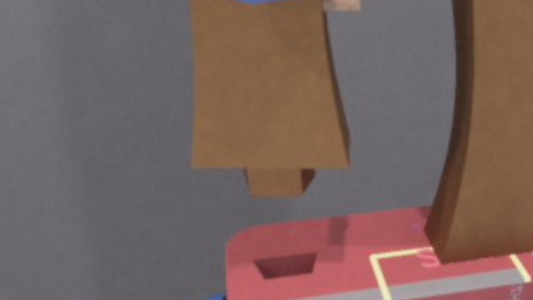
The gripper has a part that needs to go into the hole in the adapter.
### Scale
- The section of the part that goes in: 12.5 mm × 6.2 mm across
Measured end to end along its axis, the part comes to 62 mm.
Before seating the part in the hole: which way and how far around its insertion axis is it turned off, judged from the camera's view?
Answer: clockwise 11°

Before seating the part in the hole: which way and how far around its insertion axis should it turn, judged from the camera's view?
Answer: counterclockwise 11°

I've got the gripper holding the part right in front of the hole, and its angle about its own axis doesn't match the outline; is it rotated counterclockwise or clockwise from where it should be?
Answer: It's rotated 11° clockwise from where it should be.
